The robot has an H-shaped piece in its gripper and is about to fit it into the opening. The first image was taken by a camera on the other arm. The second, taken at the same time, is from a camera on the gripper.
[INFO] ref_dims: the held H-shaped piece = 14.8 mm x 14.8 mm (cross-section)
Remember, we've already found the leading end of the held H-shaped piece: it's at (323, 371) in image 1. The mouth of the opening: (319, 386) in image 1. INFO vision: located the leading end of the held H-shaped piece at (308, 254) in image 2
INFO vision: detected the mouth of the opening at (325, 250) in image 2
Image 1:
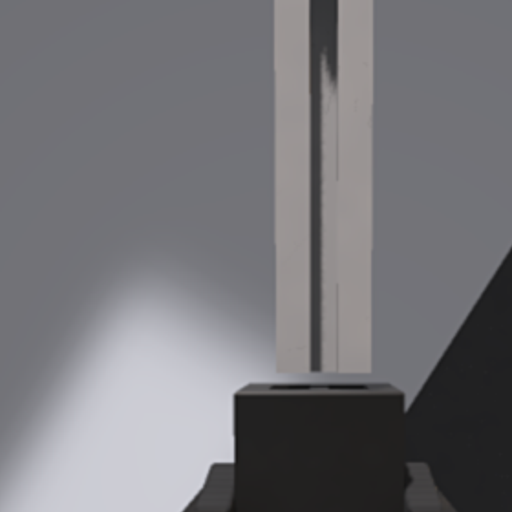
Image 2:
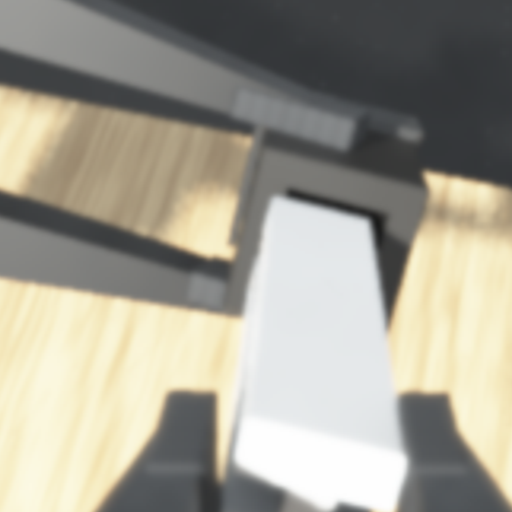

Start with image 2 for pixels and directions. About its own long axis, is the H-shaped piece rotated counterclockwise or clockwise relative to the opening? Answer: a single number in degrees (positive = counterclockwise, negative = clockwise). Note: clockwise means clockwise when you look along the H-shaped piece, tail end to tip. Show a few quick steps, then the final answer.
Across its tip, its midline runs from (261, 242) to (355, 266)
Matched to the opening, that would run from (261, 242) to (355, 266)
So it's rolled about 0°
So: 0
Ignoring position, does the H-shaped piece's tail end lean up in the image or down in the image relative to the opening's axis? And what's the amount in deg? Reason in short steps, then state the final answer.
Tip at (308, 254)
50 mm back along its center line: (307, 357)
If it were straight, that would be at (307, 357)
The difference has a component of 0.0 px down in the image
At about 7.89 px/mm, that's 0.0 / 7.89 = 0.0 mm
Its tail end leans asin(0.0 / 50) = 0° that way
So: 0°
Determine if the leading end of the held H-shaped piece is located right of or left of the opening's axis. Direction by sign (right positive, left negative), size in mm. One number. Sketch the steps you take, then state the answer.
Tip at (308, 254), opening at (325, 250)
Gap along the axis ≈ 2.7 mm
Pushed straight in, it lands at (308, 250)
Its miss has a component of 16.7 px left
Scale that way ≈ 6.5 px/mm
Offset = 16.7 / 6.5 = 2.6 mm
So: -2.6
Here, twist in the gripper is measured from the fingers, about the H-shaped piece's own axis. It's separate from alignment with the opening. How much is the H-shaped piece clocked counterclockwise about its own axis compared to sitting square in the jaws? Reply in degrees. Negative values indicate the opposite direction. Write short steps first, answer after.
Across its tip, its midline runs from (261, 242) to (355, 266)
Square in the fingers, that would run from (259, 254) to (357, 255)
So it's rolled about 14° clockwise
So: -14
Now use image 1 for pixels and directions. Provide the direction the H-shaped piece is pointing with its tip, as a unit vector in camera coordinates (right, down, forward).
[0.00, 0.99, 0.11]
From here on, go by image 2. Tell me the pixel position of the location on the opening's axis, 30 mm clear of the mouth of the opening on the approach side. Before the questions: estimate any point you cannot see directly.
(327, 304)
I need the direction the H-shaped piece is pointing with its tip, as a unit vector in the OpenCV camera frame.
[-0.01, -0.31, 0.95]
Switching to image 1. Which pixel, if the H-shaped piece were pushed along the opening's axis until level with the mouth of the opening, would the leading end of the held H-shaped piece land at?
(323, 387)
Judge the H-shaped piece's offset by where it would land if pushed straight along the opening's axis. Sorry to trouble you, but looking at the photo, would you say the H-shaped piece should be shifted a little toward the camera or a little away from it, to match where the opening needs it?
away
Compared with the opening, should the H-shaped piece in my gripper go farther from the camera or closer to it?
It should go farther from the camera.
